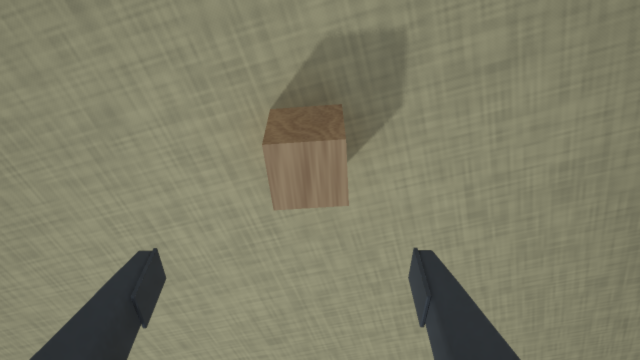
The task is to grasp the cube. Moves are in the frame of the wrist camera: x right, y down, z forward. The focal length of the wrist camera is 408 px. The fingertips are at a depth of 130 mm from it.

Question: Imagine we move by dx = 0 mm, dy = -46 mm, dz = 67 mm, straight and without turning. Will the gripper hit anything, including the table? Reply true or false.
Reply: false

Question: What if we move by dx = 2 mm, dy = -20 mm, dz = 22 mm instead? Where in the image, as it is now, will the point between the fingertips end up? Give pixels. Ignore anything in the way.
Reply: (297, 196)

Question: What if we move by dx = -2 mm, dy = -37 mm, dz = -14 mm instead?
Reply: (276, 142)

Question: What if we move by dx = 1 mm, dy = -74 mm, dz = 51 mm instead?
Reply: (298, 73)

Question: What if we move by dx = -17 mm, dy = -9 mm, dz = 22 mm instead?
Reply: (245, 226)

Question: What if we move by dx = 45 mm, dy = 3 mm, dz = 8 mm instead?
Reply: (421, 266)

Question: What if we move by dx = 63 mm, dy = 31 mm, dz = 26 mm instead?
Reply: (456, 328)
